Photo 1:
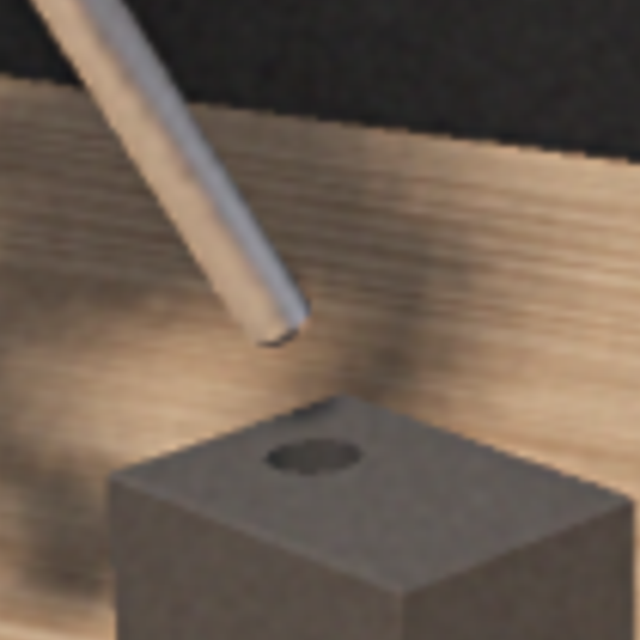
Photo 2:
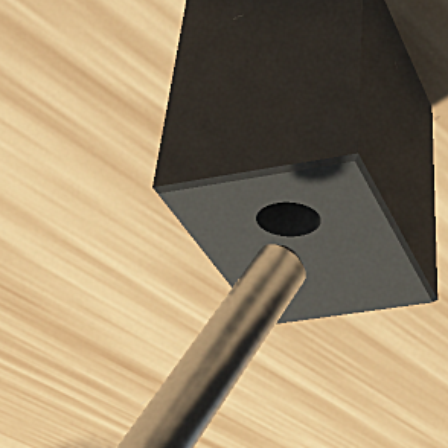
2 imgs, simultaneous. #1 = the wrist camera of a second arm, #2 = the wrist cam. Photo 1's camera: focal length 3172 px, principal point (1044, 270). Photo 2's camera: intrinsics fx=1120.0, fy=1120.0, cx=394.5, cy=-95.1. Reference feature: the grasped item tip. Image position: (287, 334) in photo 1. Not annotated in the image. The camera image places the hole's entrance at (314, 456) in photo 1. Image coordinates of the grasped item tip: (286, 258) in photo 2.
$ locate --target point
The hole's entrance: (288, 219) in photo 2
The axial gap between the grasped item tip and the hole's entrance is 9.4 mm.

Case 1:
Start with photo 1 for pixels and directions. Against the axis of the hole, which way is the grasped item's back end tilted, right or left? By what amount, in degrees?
left, 28°
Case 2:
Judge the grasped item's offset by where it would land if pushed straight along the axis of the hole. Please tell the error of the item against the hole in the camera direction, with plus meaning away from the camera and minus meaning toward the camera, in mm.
+6.8 mm
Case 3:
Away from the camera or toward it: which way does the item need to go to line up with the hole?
toward
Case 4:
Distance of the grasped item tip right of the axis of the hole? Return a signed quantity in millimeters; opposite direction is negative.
-1.9
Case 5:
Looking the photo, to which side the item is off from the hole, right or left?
Left
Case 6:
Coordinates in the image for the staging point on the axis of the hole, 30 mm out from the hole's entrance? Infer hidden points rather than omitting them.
(300, 138)
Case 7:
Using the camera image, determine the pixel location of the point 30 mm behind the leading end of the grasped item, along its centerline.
(112, 55)
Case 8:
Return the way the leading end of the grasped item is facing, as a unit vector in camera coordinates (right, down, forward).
[0.43, 0.83, 0.36]
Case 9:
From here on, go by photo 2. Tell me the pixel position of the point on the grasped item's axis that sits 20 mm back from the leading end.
(194, 391)
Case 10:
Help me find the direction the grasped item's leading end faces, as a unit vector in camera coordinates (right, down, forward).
[0.42, -0.46, 0.78]
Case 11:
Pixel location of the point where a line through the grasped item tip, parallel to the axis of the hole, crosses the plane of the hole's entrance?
(291, 190)
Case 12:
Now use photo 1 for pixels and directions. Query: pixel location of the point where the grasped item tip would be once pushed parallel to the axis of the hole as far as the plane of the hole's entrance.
(291, 430)
